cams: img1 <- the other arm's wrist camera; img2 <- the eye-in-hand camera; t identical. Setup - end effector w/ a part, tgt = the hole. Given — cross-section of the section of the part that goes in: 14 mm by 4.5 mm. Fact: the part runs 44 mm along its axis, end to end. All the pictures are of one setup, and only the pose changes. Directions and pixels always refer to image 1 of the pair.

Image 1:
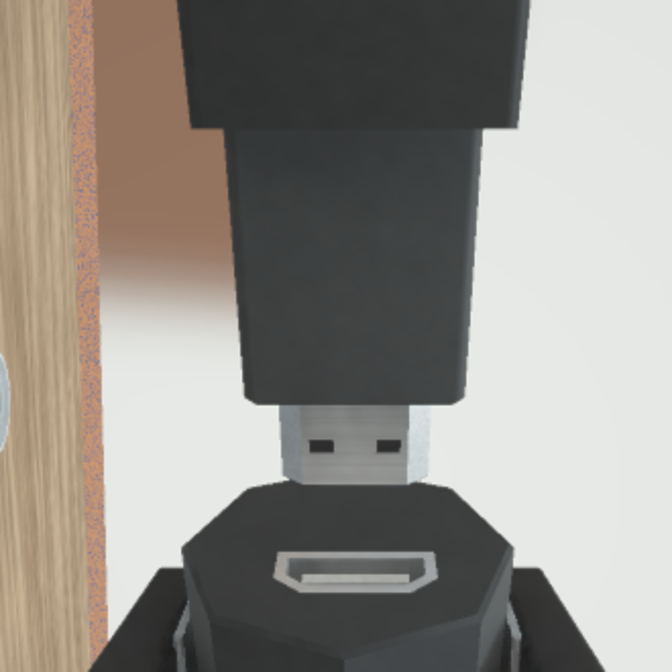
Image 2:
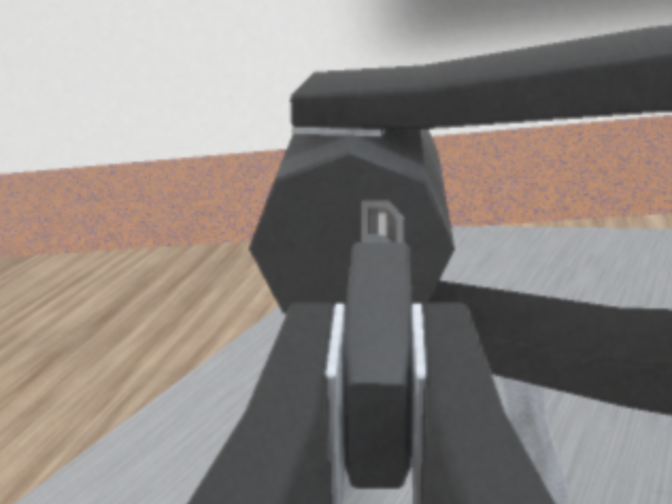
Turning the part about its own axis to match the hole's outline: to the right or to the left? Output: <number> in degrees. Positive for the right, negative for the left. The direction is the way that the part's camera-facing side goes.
0
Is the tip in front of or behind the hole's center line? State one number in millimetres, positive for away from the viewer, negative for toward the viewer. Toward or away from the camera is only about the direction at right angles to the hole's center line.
0.0
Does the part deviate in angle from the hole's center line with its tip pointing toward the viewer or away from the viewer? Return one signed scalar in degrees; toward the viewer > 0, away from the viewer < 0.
0
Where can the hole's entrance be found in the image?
(355, 572)

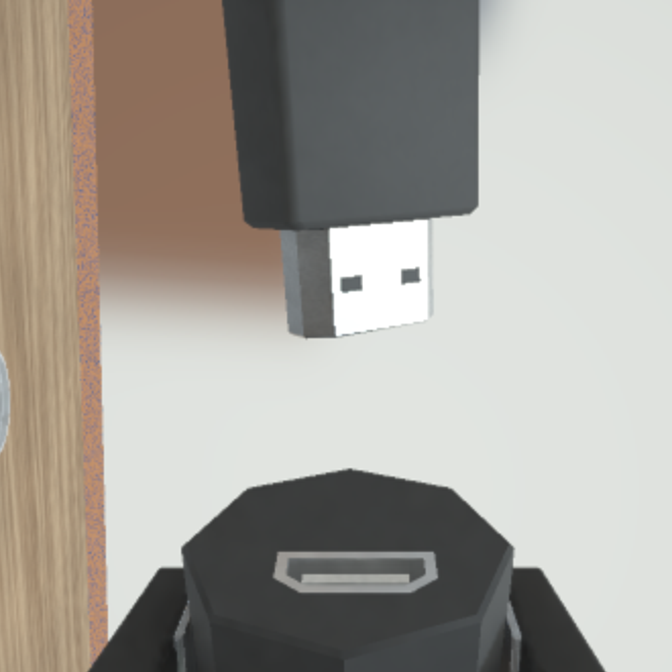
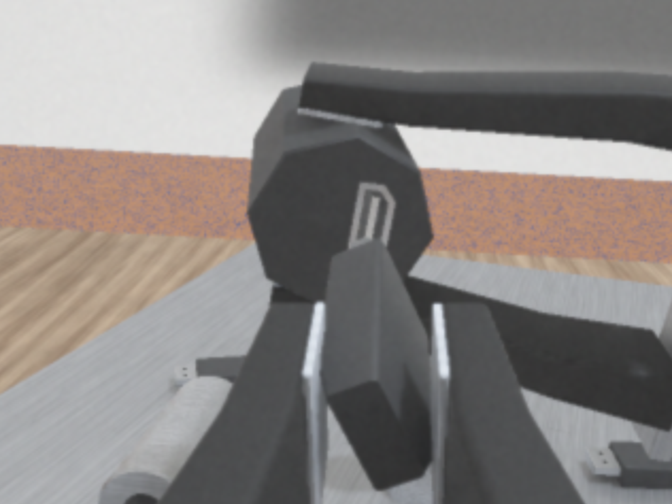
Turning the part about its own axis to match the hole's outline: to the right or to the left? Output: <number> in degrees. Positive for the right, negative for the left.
-34
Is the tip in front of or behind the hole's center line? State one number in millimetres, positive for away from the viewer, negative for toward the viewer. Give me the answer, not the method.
1.4
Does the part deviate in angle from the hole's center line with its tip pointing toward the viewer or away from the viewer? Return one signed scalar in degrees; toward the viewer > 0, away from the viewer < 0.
7
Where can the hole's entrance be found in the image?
(355, 572)

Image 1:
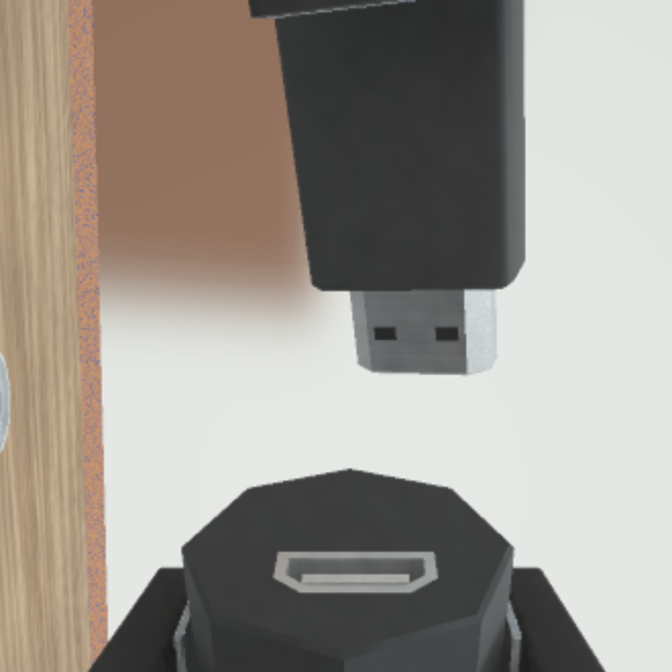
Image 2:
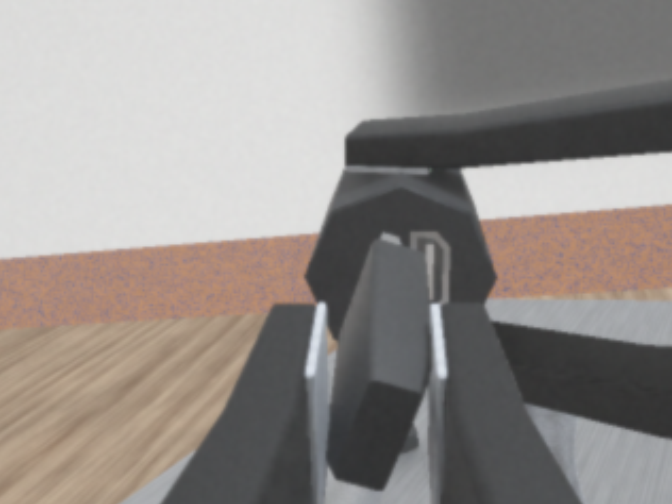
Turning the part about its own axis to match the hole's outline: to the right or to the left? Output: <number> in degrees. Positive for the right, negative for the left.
19
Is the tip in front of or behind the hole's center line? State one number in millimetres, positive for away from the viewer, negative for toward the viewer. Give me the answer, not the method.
8.7
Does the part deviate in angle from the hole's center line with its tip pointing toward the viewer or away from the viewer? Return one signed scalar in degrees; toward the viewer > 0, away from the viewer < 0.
-1
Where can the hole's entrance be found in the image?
(355, 572)

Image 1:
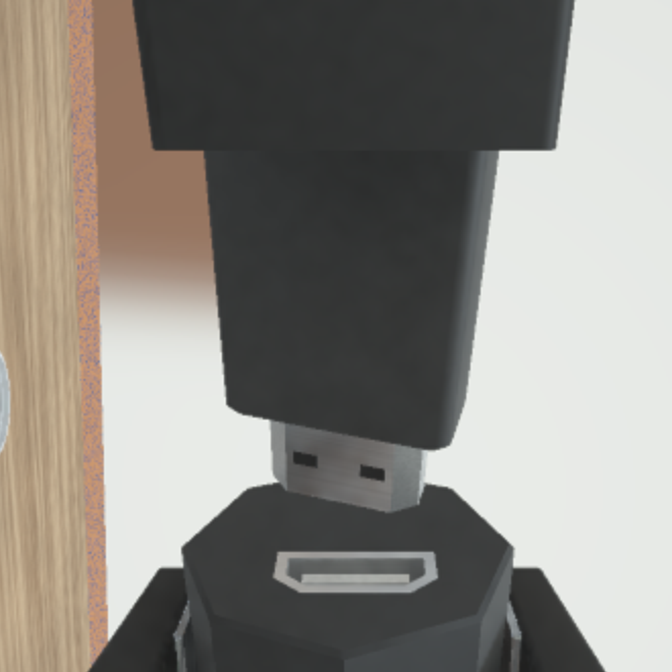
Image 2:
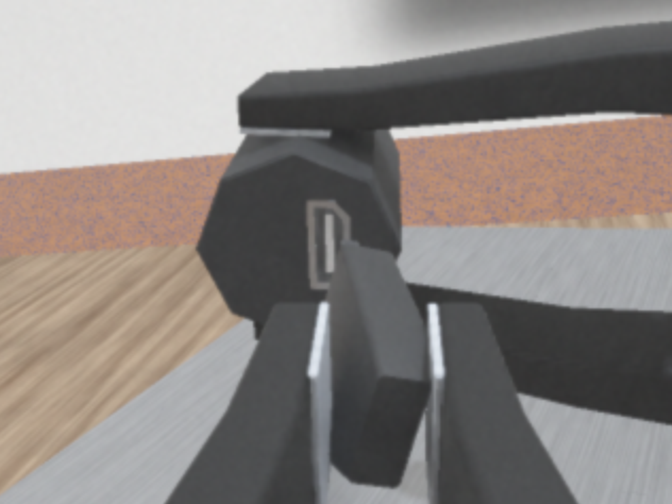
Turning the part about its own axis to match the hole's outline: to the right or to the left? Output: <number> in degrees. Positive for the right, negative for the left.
16
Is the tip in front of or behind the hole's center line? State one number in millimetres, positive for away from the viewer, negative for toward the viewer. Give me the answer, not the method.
-3.3
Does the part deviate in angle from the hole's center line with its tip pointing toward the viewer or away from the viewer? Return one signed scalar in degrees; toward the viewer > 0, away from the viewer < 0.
-10
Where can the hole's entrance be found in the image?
(355, 572)

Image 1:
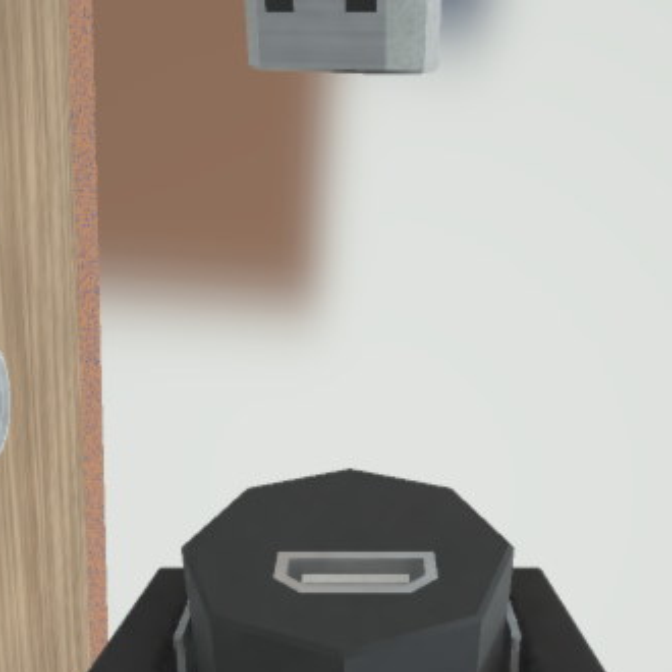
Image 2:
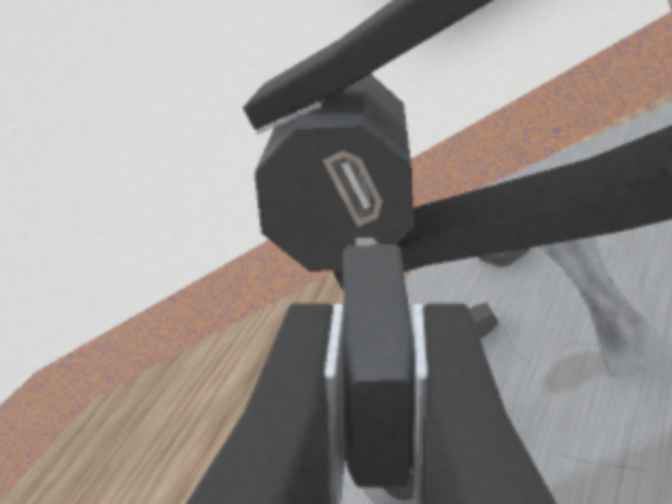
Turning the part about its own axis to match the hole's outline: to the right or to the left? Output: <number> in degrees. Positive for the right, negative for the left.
25
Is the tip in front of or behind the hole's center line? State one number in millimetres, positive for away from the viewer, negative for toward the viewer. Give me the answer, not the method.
-3.4
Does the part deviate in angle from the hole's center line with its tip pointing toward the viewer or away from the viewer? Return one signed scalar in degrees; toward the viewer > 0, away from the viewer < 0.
-2
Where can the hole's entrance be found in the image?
(355, 572)

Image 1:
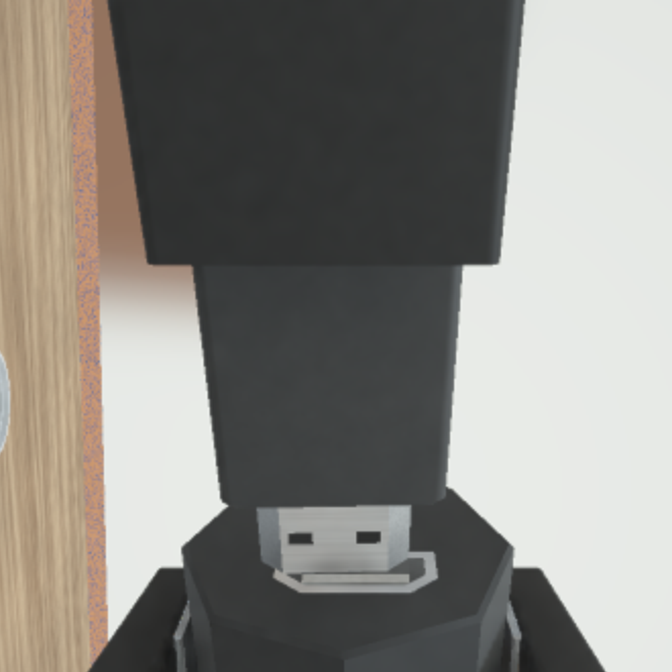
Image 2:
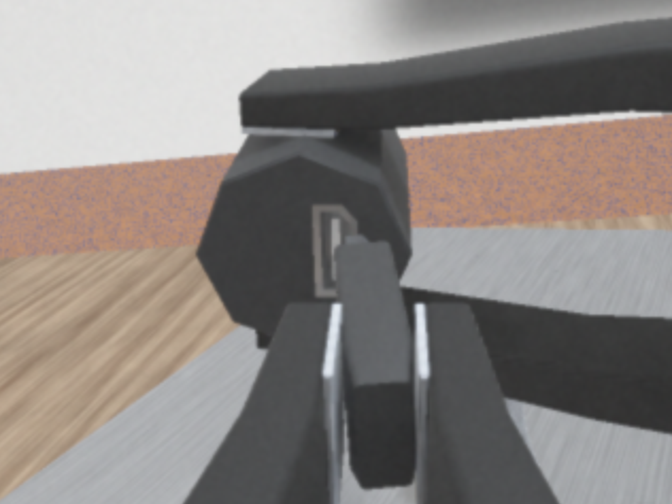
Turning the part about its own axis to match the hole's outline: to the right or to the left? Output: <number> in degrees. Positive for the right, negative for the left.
-2
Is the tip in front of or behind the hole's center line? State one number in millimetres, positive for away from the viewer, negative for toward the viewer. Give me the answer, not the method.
-4.3
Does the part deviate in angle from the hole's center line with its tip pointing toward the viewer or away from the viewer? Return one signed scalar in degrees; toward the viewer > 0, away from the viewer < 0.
-6
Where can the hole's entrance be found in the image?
(355, 572)
